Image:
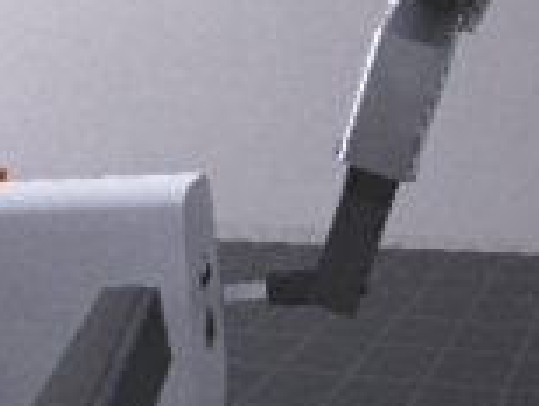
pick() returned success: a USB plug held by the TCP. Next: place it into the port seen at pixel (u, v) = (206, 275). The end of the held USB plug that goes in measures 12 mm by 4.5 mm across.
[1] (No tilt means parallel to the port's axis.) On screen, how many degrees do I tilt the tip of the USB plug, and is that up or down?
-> 2°, up

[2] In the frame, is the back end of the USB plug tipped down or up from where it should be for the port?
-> up

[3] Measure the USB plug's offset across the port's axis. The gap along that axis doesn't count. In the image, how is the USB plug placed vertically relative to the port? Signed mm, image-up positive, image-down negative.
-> -5.3 mm
